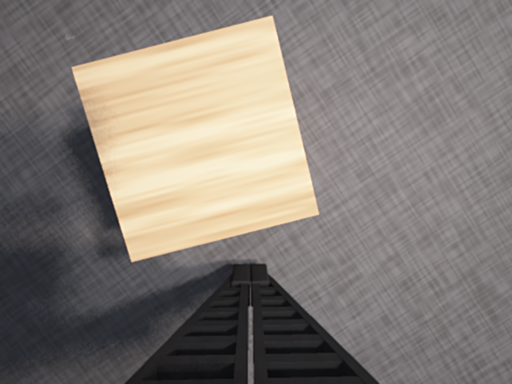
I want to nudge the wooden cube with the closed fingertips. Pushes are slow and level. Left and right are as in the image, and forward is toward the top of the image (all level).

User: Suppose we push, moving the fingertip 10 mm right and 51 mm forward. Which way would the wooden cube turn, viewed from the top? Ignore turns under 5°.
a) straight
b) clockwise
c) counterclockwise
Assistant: c
